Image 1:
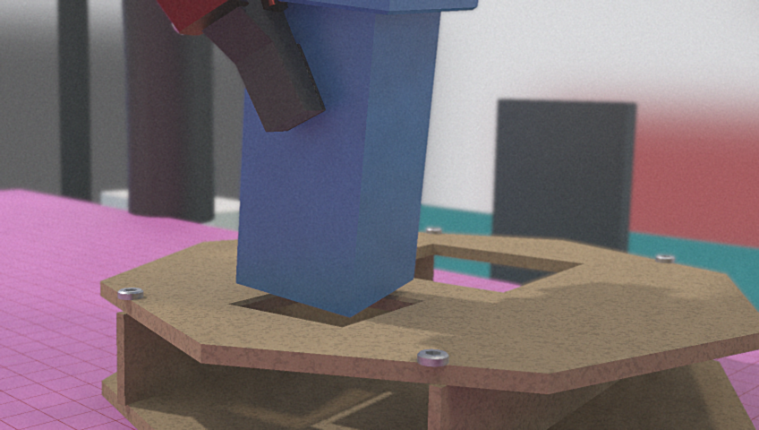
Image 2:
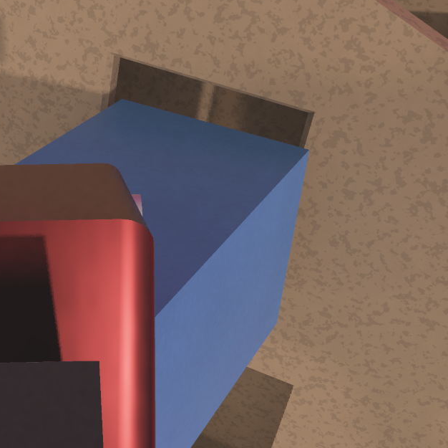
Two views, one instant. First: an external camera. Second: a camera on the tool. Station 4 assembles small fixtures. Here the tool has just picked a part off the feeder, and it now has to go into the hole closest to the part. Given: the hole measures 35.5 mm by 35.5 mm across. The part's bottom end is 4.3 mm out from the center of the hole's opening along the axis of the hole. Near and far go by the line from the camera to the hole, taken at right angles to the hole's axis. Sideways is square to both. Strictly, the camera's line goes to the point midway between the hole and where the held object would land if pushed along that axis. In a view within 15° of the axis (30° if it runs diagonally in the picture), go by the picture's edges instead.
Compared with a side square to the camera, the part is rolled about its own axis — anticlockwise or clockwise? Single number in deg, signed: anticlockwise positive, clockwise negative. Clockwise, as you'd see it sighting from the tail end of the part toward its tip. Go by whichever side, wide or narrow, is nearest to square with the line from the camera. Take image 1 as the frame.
-30
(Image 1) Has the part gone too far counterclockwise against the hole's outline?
Yes
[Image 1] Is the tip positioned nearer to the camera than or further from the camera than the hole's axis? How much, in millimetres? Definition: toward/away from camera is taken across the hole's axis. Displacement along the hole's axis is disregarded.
further, 7 mm
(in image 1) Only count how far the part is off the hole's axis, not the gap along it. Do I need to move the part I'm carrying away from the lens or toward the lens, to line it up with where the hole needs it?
I need to move it toward the lens.
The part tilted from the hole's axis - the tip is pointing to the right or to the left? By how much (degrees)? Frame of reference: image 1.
left, 3°
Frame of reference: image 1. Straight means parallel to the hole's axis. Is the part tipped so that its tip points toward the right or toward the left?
Its tip points toward the left.
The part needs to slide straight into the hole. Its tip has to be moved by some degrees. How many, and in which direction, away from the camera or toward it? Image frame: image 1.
9 degrees, toward the camera.
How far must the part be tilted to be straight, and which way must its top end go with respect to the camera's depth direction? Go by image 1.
9 degrees, top end away from the camera
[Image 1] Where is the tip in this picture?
(327, 281)
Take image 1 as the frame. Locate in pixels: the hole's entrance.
(328, 302)
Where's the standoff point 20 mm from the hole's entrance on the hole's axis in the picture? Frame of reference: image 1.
(329, 228)
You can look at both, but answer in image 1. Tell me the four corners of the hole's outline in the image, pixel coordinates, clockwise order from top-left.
(232, 303), (317, 283), (420, 300), (341, 325)
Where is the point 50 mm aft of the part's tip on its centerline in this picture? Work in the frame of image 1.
(341, 99)
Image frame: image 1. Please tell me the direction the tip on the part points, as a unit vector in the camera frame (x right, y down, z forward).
[-0.09, 0.95, 0.29]
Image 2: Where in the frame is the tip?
(199, 210)
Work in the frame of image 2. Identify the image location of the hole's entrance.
(189, 169)
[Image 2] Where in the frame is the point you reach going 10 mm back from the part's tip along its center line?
(175, 234)
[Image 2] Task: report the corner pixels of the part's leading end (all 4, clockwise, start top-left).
(122, 98), (309, 149), (276, 322), (111, 260)
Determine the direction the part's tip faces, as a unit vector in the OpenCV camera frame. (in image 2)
[0.54, -0.37, 0.76]
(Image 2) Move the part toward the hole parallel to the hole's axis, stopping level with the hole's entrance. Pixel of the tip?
(206, 198)
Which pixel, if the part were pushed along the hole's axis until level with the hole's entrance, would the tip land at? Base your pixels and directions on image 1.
(326, 296)
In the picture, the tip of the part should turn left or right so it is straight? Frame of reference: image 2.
left
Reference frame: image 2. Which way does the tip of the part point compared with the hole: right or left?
Right
